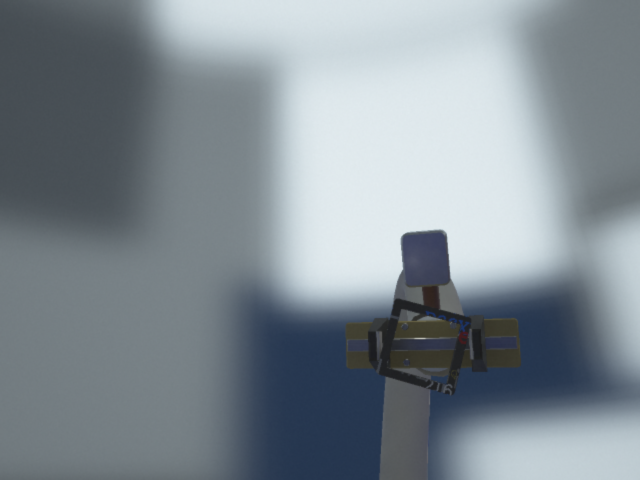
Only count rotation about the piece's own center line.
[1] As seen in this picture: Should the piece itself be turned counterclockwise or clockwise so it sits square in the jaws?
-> counterclockwise
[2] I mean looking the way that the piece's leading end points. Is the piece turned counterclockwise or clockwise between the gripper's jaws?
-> counterclockwise
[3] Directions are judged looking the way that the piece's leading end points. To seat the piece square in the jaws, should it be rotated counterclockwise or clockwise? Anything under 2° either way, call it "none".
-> clockwise
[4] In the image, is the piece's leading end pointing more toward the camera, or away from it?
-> toward
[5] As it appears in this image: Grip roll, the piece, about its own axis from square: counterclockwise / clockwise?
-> clockwise
